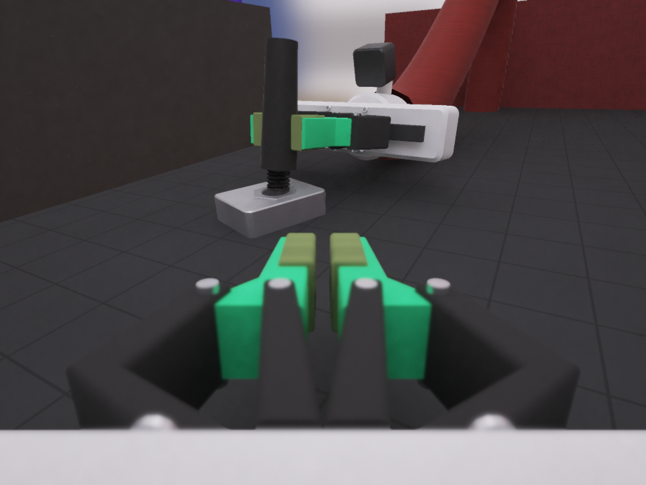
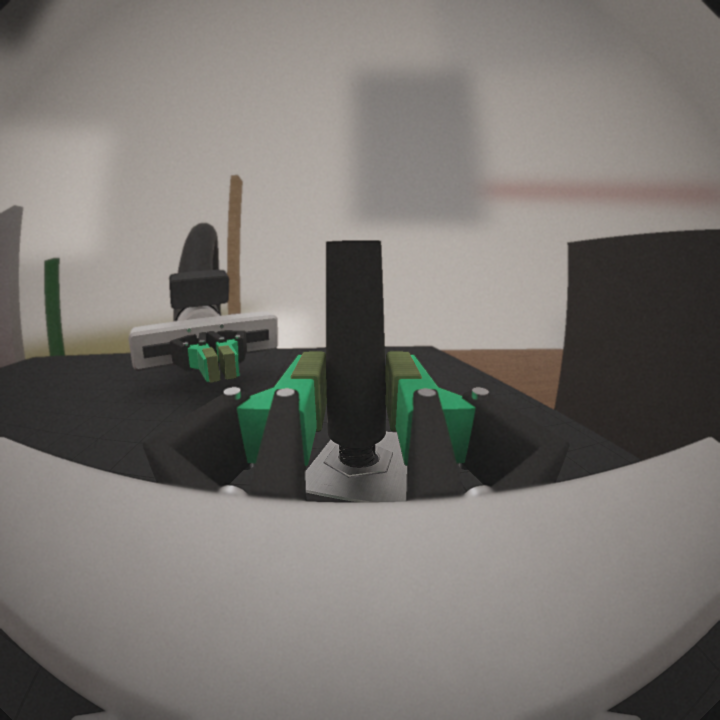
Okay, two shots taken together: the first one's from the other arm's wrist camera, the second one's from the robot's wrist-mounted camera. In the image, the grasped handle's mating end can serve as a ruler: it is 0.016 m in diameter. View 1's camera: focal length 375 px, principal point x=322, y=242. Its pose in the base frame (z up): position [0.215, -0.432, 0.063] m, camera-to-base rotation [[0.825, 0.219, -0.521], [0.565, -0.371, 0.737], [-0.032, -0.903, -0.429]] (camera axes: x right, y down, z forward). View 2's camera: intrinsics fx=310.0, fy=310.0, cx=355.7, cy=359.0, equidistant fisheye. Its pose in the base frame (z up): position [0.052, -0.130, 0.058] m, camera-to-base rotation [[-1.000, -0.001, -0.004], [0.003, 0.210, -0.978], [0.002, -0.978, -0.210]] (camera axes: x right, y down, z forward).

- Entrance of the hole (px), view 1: x=275, y=191
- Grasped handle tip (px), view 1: x=278, y=189
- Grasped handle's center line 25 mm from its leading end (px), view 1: x=279, y=151
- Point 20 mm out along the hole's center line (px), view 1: x=272, y=161
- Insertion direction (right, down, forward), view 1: [0.03, 0.90, 0.43]
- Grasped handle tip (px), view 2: x=357, y=457
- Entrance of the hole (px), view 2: x=359, y=456
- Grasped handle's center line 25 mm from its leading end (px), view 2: x=356, y=408
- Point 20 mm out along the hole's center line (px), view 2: x=359, y=415
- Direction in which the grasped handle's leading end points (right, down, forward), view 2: [0.02, 0.94, 0.35]
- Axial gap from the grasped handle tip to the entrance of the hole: 1.1 mm
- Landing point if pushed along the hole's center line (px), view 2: x=357, y=459
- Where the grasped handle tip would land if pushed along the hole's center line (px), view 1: x=278, y=190
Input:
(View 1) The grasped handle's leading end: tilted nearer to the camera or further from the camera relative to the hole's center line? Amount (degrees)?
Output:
5.4° nearer
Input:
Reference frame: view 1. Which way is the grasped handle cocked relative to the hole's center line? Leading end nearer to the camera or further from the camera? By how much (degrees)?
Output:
5.4° nearer
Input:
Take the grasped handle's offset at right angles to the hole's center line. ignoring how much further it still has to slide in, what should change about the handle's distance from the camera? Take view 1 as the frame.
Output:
make it closer
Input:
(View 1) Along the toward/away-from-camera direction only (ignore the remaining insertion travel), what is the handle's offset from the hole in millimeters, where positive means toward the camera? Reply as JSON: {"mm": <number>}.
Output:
{"mm": -1.1}
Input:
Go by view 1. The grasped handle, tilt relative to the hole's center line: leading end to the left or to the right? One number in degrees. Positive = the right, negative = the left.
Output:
-6.3
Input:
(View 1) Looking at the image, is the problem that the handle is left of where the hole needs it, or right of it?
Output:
It's right of it.
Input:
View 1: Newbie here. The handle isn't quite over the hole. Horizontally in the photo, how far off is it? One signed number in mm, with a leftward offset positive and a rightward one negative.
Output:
-2.2 mm
